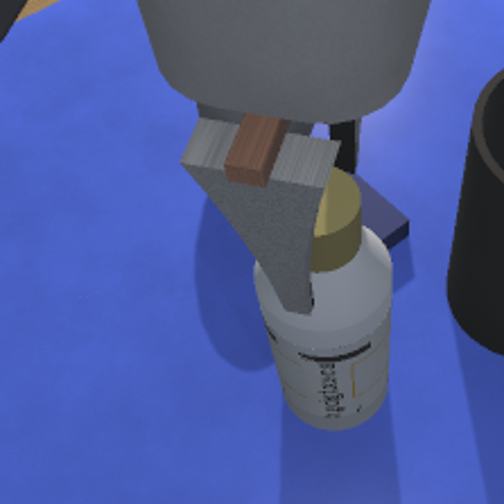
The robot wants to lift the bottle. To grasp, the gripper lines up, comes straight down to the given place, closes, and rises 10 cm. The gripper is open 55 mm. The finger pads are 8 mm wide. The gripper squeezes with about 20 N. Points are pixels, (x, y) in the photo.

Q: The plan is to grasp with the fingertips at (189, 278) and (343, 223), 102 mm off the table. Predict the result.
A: A finger hits the bottle on the way in.
